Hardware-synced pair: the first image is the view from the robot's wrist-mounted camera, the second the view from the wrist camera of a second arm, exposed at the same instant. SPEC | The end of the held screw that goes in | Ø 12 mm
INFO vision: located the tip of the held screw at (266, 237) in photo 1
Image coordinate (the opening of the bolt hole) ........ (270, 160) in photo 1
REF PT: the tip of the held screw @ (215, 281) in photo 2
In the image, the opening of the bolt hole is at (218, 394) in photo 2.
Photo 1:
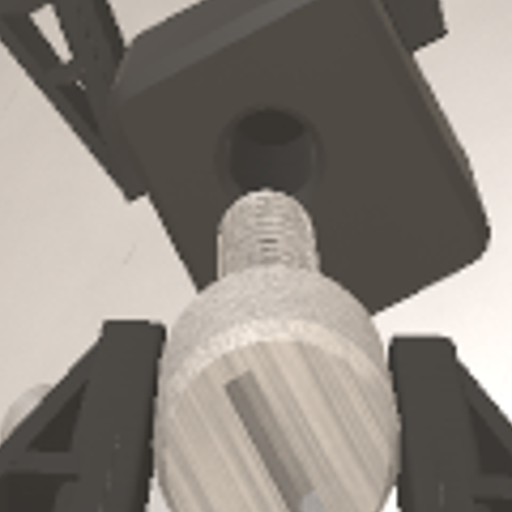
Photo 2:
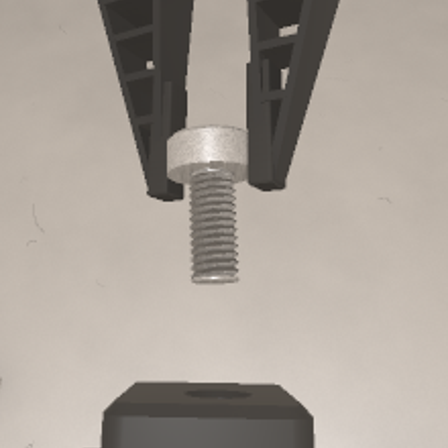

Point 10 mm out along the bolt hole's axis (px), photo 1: (268, 196)
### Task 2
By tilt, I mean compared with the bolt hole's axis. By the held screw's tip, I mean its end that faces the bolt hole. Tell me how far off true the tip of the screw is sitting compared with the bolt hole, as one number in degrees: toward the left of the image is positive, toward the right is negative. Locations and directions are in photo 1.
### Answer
3°
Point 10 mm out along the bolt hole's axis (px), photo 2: (218, 345)
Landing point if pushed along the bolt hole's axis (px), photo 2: (214, 394)
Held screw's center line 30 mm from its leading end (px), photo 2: (211, 160)
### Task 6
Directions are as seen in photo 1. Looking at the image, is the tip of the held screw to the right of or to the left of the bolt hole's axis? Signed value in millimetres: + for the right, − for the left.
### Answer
-0.1
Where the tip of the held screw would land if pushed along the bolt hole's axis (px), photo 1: (269, 146)
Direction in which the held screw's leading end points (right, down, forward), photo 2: [0.03, 0.92, -0.39]
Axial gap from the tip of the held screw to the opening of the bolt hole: 23.7 mm
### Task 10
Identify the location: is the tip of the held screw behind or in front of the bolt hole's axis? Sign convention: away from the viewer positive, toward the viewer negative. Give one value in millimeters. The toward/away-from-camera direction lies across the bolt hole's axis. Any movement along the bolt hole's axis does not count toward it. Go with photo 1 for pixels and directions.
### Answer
-2.0
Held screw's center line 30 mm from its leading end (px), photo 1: (275, 409)
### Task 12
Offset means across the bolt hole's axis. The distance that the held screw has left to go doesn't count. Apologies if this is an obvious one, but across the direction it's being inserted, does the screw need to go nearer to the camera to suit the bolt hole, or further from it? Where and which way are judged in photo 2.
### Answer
further
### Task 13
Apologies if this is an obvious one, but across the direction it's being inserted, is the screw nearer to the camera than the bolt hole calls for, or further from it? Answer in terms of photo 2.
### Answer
nearer
